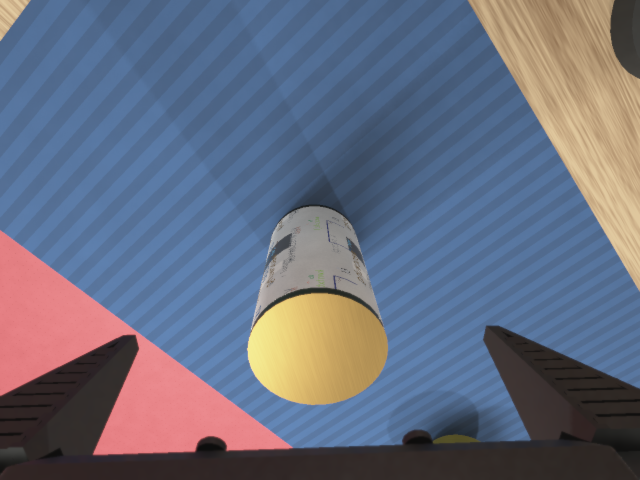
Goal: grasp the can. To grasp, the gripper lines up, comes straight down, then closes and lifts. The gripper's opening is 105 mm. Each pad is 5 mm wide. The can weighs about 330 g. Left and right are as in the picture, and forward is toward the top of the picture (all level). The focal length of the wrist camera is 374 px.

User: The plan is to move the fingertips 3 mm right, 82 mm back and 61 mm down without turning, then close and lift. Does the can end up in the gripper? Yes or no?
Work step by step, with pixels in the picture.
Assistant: Open fingertips: (221, 390) and (415, 385)
Their height above the table: 109 mm
Way in: clear.
The fingers overlap it by 13 mm from their tips.
They meet a corner or a slope.
That's too steep for friction to hold.
Answer: No
